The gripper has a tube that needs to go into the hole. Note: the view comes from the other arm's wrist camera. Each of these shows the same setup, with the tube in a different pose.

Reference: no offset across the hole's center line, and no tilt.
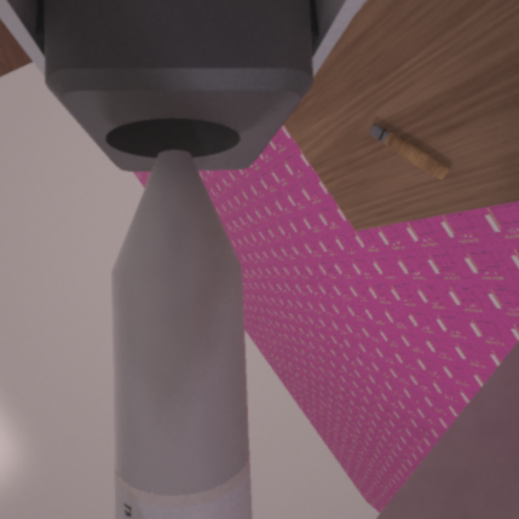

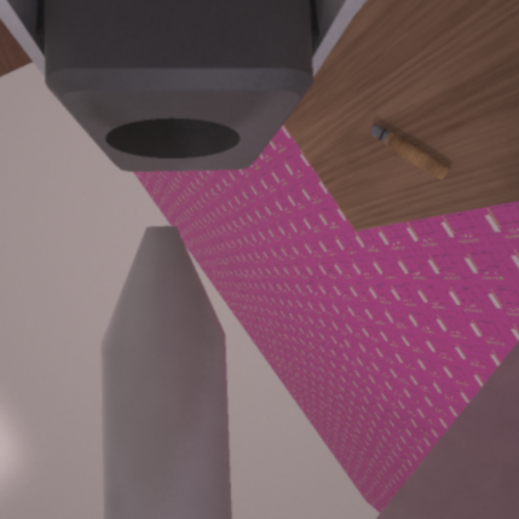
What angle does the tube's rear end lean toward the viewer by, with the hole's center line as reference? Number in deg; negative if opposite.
0.0
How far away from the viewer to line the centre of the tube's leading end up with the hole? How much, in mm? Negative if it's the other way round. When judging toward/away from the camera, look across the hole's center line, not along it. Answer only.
-5.4

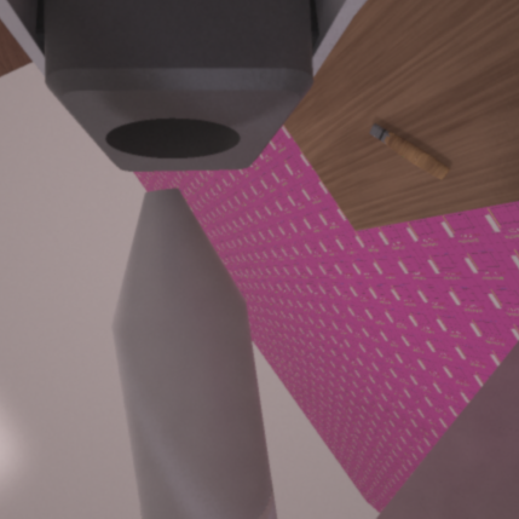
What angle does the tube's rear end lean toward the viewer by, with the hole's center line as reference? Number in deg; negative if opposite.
-4.9
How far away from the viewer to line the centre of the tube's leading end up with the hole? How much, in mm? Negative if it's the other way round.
5.0

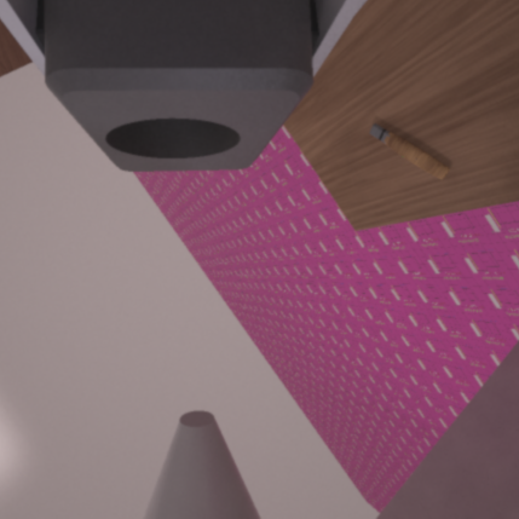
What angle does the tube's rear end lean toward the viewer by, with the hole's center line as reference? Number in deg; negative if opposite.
-0.2
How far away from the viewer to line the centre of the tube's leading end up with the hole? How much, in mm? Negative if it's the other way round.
4.7

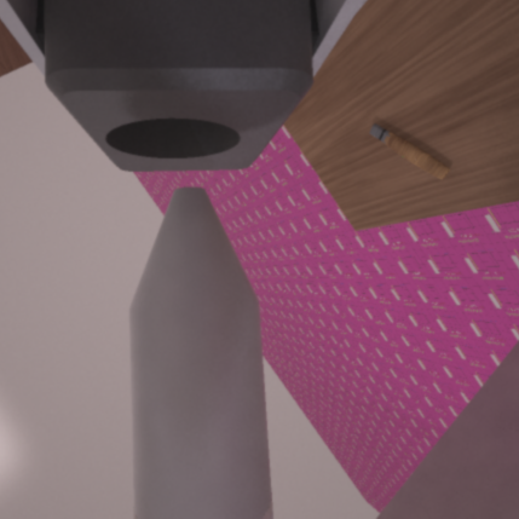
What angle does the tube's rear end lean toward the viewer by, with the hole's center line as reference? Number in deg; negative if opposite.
3.1
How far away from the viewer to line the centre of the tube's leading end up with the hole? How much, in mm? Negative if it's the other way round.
-1.7

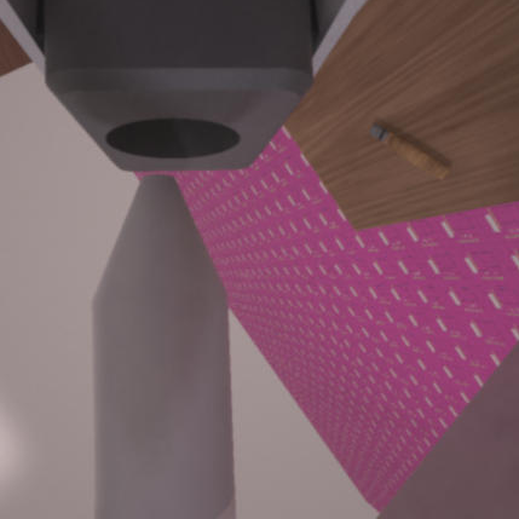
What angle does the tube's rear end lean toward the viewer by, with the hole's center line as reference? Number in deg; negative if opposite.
0.0
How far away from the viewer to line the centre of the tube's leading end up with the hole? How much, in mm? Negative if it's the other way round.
1.9

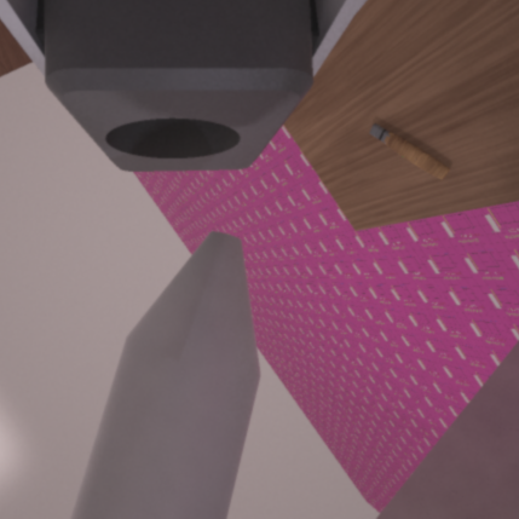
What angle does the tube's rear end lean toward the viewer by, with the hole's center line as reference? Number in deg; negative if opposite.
7.2
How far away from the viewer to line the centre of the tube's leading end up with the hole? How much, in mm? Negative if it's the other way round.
1.1

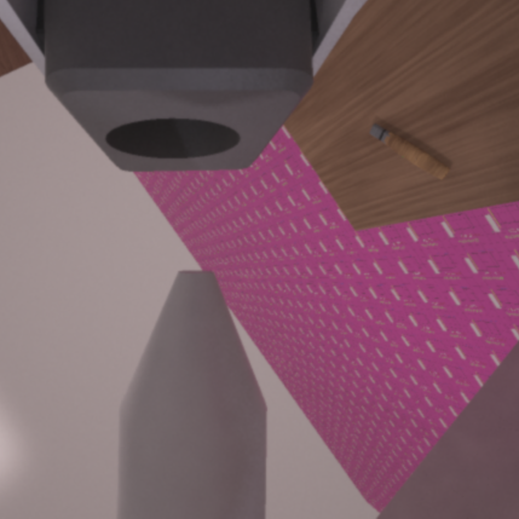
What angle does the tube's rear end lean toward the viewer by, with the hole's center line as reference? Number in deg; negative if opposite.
-1.9
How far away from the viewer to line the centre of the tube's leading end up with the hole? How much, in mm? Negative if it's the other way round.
8.7
